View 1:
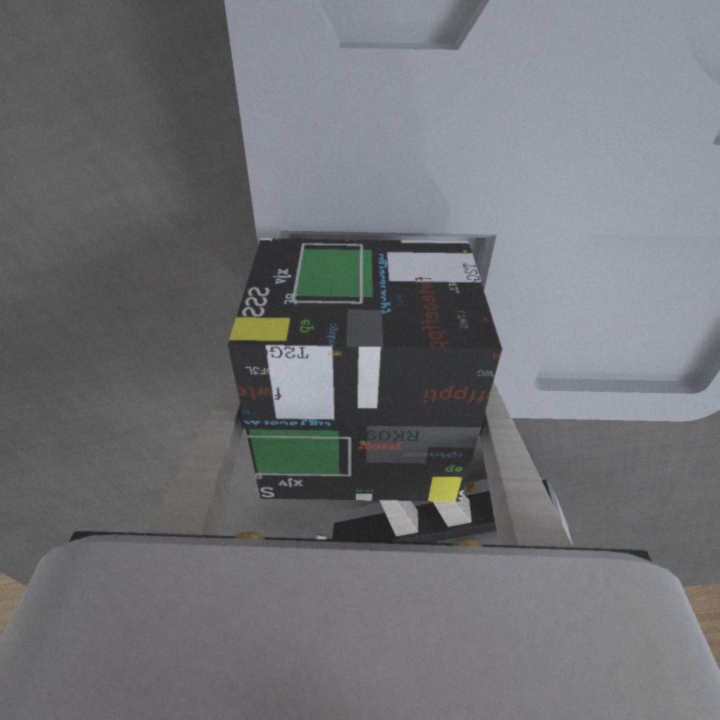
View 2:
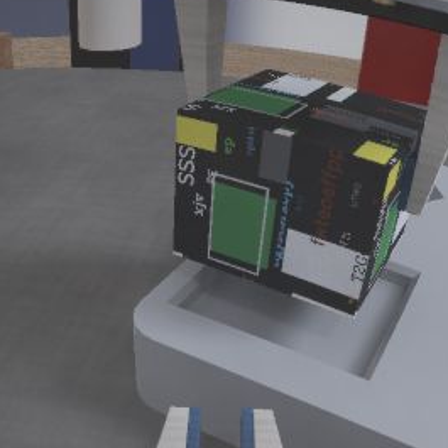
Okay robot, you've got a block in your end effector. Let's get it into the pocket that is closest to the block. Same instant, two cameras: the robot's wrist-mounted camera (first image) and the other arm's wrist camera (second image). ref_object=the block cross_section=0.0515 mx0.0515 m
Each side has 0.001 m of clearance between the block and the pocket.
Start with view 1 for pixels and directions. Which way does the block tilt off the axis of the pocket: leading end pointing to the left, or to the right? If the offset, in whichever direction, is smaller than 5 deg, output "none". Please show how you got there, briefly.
Leading end at (362, 322)
30 mm back along its center line: (362, 398)
If it were straight, that would be at (361, 399)
The difference has a component of 1.3 px to the right
At about 4.18 px/mm, that's 1.3 / 4.18 = 0.3 mm
Its back end leans asin(0.3 / 30) = 1° that way, so its leading end points to the left
Final answer: none
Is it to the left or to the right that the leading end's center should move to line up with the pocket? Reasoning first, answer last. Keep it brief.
Leading end at (362, 322), pocket at (383, 319)
Gap along the axis ≈ 9.2 mm
Pushed straight in, it lands at (362, 303)
Its miss has a component of 20.1 px to the left
Scale that way ≈ 3.33 px/mm
Offset = 20.1 / 3.33 = 6.0 mm
Final answer: right
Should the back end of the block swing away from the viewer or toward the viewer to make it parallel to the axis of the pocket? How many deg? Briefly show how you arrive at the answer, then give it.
Leading end at (362, 322)
30 mm back along its center line: (362, 398)
If it were straight, that would be at (361, 399)
The difference has a component of 0.4 px toward the viewer
At about 2.89 px/mm, that's 0.4 / 2.89 = 0.1 mm
Its back end leans asin(0.1 / 30) = 0° that way
Final answer: 0 deg
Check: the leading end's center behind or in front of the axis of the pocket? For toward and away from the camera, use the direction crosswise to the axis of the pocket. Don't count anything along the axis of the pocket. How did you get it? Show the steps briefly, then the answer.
View 1: leading end at (362, 322), pocket at (383, 319)
View 2: leading end at (297, 242), pocket at (305, 284)
Let g be the gap along the axis, d the offset away from view 1's camera, and s the offset to the right in view 1
s ≈ -6.0 mm
In view 1 it looks 0.6 mm out along the axis: 0.61 g + 0.79 d + 0.03 s = 0.6
In view 2 it looks 11.7 mm out along the axis: 0.83 g - 0.54 d - 0.14 s = 11.7
Solving: g = 9.1 mm, d = -6.1 mm
Final answer: in front
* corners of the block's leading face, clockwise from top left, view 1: (260, 237), (468, 240), (441, 388), (279, 385)
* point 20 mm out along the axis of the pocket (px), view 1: (384, 363)
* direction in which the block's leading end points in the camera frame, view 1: [0.01, -0.68, 0.74]
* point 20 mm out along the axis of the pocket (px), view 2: (315, 224)
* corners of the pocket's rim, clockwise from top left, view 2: (176, 301), (260, 220), (414, 273), (364, 373)
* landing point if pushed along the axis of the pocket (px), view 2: (293, 268)
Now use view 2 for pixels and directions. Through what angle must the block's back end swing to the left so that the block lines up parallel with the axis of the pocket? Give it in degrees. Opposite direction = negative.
1
